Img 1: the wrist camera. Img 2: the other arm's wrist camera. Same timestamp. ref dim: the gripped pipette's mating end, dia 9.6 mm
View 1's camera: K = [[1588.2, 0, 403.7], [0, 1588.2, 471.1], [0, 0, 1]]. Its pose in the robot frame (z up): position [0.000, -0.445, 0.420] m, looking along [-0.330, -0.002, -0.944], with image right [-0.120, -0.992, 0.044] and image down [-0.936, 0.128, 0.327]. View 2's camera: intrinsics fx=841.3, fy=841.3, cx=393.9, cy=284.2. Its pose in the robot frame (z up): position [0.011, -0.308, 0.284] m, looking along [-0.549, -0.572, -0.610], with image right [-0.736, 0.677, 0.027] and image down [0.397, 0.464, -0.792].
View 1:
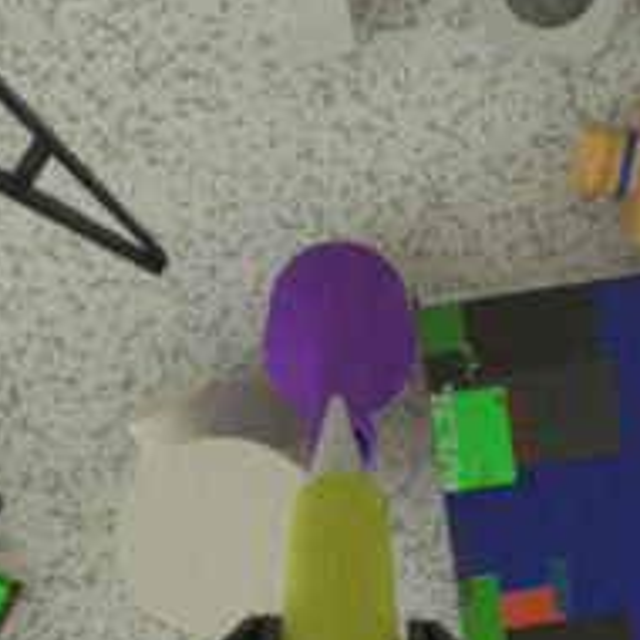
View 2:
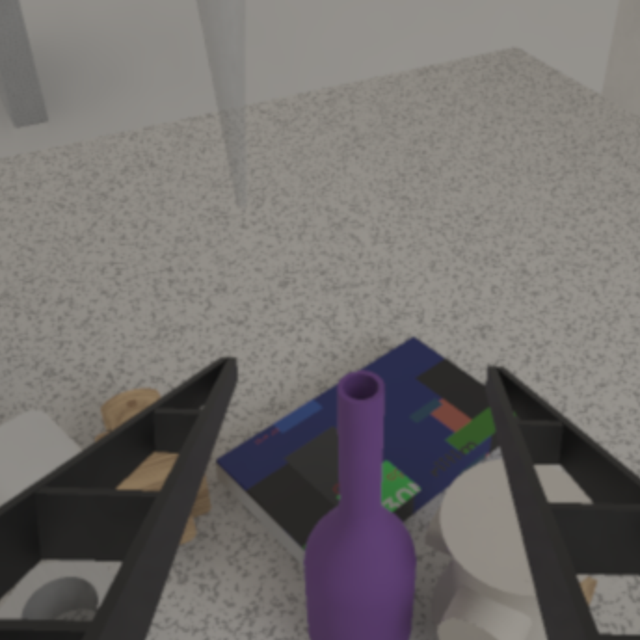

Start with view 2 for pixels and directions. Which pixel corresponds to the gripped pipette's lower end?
(241, 205)

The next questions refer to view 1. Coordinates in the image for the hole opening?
(341, 448)

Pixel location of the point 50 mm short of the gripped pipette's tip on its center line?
(338, 518)

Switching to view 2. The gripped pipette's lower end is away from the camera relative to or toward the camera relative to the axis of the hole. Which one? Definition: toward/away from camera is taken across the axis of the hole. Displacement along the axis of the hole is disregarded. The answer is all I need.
toward

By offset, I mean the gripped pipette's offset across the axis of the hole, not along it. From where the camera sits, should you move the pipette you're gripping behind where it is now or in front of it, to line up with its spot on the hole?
Behind

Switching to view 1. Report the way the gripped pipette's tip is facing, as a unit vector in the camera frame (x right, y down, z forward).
[-0.04, -0.33, 0.94]

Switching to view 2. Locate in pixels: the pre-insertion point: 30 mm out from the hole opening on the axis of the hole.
(361, 301)

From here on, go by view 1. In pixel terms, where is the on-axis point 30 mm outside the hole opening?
(342, 500)

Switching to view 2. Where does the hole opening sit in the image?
(360, 386)

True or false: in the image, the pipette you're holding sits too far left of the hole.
True

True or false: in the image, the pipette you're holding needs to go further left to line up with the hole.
False

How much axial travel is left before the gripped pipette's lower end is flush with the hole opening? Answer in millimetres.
69.9 mm

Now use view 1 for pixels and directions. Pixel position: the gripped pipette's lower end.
(336, 401)

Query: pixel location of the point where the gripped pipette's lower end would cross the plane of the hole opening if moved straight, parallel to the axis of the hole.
(335, 297)

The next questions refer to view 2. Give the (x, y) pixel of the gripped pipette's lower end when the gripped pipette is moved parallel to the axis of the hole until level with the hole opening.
(264, 435)

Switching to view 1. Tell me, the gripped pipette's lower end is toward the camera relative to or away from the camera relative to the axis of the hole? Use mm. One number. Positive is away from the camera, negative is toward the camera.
-30.6

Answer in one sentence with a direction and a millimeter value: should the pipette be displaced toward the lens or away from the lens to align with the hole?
It should be displaced 30.6 mm away from the lens.
